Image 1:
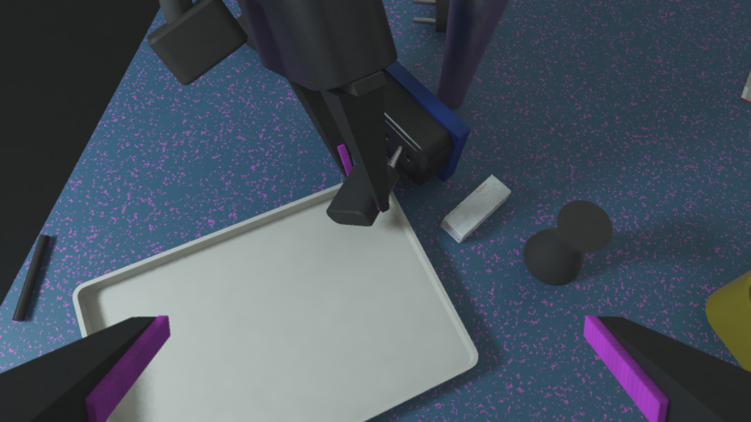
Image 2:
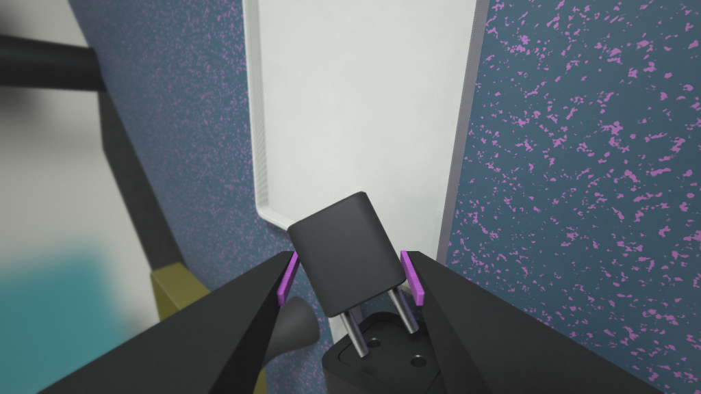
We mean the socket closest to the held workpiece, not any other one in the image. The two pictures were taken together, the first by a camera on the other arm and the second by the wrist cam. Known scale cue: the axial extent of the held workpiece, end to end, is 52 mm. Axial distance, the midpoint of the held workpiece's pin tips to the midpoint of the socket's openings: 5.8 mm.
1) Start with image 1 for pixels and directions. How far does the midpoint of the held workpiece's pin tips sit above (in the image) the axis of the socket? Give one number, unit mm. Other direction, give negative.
+2.2
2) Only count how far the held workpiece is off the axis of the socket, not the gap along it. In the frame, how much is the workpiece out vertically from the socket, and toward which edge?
2.2 mm, toward the top edge
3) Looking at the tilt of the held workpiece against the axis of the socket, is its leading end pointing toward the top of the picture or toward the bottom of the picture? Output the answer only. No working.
Up
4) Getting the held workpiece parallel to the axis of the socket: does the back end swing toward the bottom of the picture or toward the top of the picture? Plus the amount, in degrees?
Up, 20°
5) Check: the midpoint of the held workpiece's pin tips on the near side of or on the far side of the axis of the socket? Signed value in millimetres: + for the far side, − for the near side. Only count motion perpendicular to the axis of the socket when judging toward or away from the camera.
-2.9
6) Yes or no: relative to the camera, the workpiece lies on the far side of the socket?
No
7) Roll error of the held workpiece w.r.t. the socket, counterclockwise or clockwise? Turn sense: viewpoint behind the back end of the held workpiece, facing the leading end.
Counterclockwise
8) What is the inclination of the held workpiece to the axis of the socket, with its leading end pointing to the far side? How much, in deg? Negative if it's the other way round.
+10
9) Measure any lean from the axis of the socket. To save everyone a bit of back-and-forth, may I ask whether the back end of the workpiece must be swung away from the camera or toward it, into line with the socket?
Away
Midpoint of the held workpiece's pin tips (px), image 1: (389, 148)
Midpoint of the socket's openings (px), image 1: (397, 147)
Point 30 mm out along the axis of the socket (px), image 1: (359, 175)
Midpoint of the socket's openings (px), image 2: (394, 351)
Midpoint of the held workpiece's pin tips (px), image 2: (389, 343)
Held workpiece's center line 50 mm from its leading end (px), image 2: (327, 213)
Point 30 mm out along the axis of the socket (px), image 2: (382, 272)
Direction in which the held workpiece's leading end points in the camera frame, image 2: [0.44, 0.89, -0.13]
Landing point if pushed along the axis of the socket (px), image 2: (391, 358)
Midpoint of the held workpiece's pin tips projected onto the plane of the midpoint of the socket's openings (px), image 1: (397, 143)
